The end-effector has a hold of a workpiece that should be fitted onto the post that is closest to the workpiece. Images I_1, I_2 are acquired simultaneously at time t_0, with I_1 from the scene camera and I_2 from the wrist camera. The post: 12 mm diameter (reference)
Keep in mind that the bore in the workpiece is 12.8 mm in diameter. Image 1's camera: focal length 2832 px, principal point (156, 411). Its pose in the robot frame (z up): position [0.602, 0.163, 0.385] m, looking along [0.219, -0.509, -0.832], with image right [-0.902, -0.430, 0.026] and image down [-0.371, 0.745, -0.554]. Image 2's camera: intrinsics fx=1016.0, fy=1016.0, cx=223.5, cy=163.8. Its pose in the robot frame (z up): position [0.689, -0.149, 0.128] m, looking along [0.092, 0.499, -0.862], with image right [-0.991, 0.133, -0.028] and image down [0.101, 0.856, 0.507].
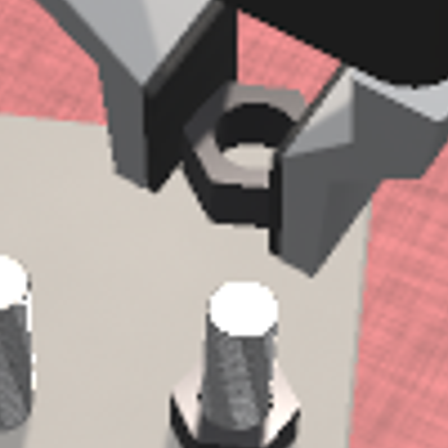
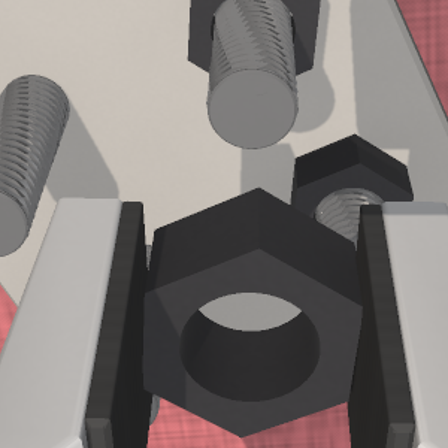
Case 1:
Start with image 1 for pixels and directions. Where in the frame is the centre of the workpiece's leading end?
(252, 177)
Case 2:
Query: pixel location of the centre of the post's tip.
(243, 308)
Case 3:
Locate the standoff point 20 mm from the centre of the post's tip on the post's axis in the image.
(249, 234)
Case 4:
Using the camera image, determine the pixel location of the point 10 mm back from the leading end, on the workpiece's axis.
(256, 136)
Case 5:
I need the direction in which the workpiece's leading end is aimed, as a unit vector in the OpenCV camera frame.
[-0.03, 0.55, 0.83]
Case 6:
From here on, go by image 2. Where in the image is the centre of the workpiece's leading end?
(250, 280)
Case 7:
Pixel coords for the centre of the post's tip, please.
(252, 111)
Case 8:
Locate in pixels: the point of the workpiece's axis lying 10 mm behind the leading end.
(249, 347)
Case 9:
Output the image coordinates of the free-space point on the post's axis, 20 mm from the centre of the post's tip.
(251, 194)
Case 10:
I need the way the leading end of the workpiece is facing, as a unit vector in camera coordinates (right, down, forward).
[0.03, -0.51, 0.86]
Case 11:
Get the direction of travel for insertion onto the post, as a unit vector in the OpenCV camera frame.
[0.03, -0.51, 0.86]
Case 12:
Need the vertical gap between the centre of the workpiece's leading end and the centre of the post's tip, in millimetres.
34.9 mm
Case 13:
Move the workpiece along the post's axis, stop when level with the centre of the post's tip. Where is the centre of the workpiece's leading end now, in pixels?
(252, 116)
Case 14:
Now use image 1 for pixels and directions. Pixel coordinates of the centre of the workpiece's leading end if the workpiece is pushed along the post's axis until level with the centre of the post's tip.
(241, 311)
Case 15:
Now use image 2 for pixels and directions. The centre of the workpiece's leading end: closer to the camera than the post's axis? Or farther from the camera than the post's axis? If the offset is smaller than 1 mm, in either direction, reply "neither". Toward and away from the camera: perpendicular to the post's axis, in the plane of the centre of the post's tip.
neither
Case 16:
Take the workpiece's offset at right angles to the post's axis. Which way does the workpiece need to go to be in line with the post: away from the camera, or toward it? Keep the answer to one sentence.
It needs to go toward the camera.
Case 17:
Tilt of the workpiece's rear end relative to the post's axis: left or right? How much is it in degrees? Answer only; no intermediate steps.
0 degrees
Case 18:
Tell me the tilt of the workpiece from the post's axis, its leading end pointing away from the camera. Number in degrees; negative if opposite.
0
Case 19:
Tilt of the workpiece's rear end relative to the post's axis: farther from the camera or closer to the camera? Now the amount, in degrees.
0 degrees
